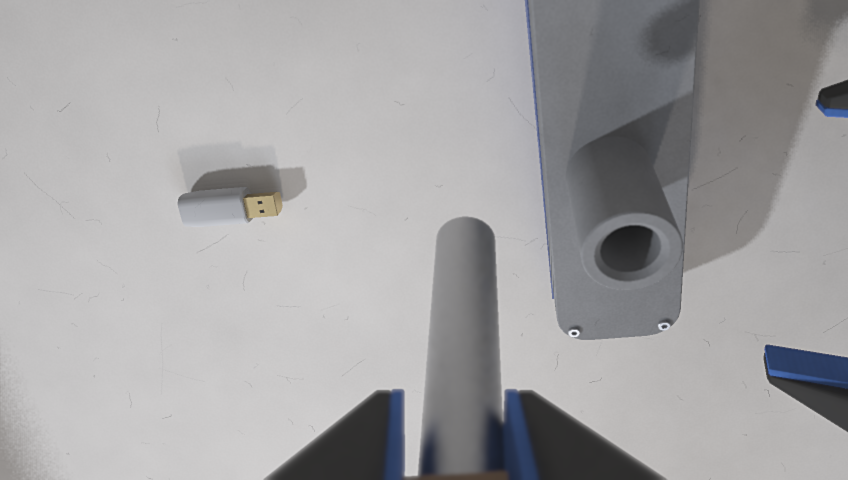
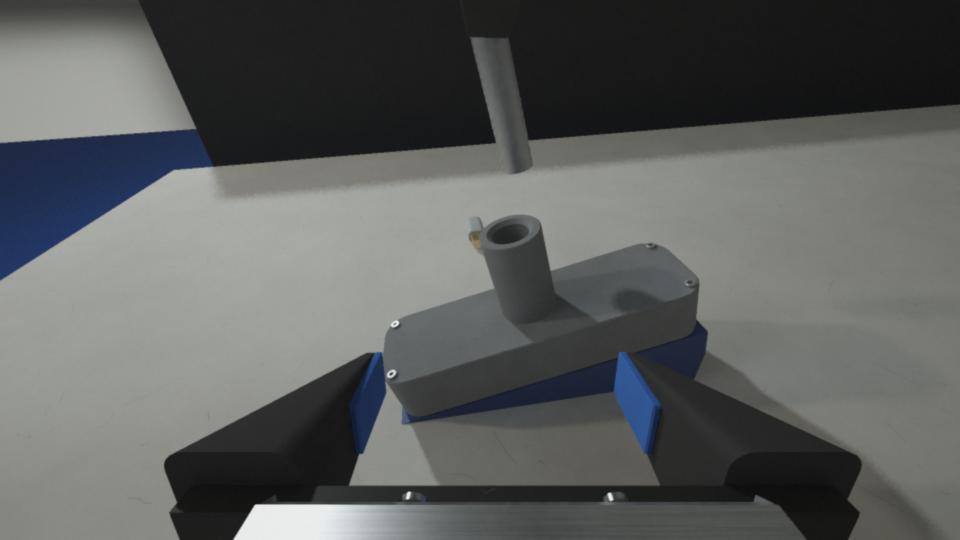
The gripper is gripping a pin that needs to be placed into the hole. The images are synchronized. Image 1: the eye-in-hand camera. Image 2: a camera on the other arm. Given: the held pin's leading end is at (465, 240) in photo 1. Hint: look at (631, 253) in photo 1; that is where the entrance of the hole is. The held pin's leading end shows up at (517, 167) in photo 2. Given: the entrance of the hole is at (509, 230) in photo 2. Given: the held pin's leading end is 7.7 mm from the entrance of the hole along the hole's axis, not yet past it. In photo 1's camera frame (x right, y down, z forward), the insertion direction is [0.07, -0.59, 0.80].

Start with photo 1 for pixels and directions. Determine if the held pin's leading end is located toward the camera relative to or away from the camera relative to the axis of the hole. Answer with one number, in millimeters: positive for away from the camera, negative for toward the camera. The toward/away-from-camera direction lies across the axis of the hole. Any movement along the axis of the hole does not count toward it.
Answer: -16.1
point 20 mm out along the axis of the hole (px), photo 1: (647, 306)
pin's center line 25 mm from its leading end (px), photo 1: (464, 312)
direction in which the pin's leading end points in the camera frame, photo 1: [0.06, -0.59, 0.80]
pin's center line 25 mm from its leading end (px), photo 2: (505, 111)
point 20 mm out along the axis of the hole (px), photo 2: (496, 183)
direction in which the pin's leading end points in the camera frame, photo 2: [0.26, 0.77, 0.58]
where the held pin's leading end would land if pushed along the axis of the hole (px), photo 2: (521, 182)
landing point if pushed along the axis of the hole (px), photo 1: (466, 222)
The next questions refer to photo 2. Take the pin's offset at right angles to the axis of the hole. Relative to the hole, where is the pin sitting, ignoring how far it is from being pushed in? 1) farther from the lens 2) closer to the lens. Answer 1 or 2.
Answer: 1
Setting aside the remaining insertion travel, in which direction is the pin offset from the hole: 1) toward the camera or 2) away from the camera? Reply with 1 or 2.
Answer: 2
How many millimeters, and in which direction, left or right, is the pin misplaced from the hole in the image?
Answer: 9.6 mm, right
